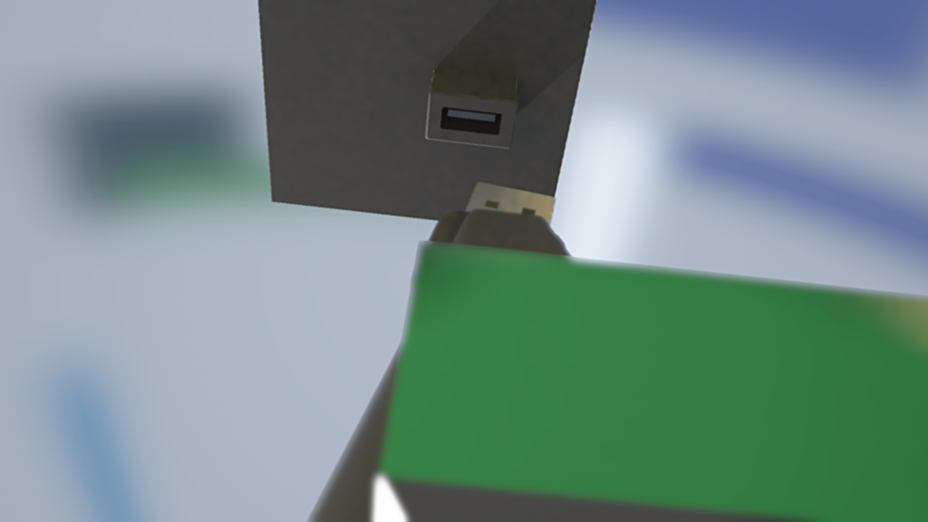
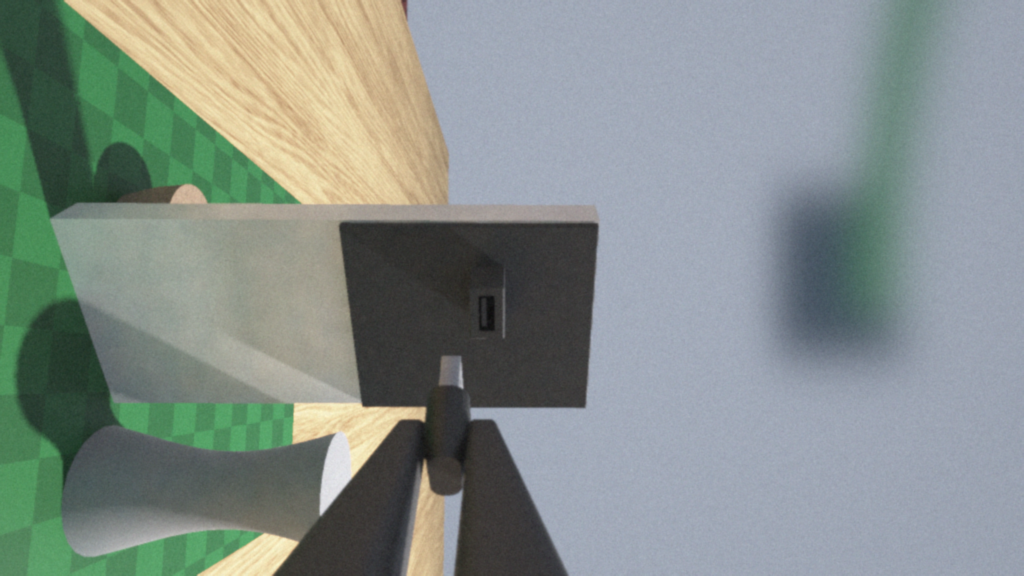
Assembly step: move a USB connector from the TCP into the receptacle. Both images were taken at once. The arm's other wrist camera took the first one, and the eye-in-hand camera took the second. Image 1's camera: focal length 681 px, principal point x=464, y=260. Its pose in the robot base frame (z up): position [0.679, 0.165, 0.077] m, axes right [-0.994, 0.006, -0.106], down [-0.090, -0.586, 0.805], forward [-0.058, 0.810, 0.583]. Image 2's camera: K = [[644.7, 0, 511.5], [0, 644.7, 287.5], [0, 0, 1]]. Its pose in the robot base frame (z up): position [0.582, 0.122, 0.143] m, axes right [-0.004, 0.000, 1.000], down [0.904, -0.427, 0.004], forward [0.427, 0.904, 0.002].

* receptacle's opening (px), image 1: x=470, y=121
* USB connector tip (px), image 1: x=514, y=201
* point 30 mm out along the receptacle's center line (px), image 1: x=464, y=194
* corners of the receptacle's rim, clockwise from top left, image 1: x=441, y=106, x=502, y=113, x=499, y=135, x=439, y=128
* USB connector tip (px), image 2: x=452, y=373
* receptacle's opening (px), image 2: x=486, y=313
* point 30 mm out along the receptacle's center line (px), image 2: x=482, y=370
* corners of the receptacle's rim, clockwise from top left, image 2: x=478, y=295, x=494, y=295, x=495, y=331, x=479, y=331
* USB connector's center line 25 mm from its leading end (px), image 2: x=446, y=458
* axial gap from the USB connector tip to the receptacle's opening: 0.042 m
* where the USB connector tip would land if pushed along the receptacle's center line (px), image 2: x=464, y=292
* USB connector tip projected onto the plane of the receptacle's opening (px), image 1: x=511, y=94
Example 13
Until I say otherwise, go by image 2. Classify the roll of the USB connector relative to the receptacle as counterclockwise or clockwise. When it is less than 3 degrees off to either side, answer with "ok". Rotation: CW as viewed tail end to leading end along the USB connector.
ok
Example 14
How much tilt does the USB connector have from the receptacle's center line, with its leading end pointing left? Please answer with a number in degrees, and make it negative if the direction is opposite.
2
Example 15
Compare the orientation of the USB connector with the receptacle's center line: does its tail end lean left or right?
right
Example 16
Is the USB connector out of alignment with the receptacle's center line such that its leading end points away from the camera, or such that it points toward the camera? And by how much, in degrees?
toward, 10 degrees
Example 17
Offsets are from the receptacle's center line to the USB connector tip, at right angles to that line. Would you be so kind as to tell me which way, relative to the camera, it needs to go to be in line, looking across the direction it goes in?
Away from the camera
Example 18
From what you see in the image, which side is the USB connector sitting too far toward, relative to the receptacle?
The left
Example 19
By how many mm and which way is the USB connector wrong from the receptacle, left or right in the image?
7 mm left
